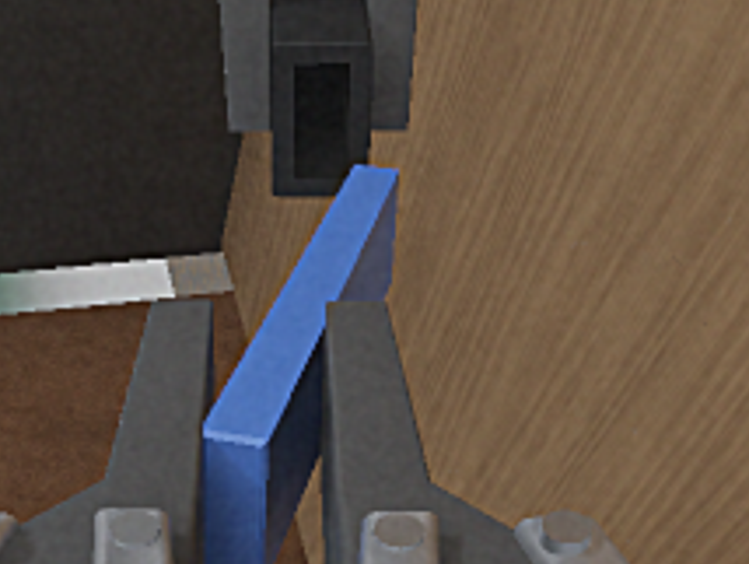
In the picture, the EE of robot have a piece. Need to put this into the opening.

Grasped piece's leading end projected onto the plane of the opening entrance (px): (369, 183)
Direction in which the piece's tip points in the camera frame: [0.28, -0.34, 0.90]
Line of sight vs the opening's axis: 28 deg
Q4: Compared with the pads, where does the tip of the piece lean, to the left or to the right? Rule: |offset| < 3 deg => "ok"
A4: Right
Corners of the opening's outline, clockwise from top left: (293, 63), (350, 63), (347, 179), (293, 179)
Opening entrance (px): (321, 122)
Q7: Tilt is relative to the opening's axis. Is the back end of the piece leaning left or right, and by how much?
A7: Left, 13°
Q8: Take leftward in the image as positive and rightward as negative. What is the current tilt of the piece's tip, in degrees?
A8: -13°
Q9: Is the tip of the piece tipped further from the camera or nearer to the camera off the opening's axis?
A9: Further
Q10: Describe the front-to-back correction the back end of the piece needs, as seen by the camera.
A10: Leaning away from the camera
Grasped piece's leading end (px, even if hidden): (374, 222)
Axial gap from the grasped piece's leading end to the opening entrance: 12.4 mm
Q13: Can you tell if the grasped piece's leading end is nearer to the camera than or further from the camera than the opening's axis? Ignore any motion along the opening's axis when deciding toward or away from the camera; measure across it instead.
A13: Further
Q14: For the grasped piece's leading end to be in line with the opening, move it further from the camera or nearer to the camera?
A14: Nearer
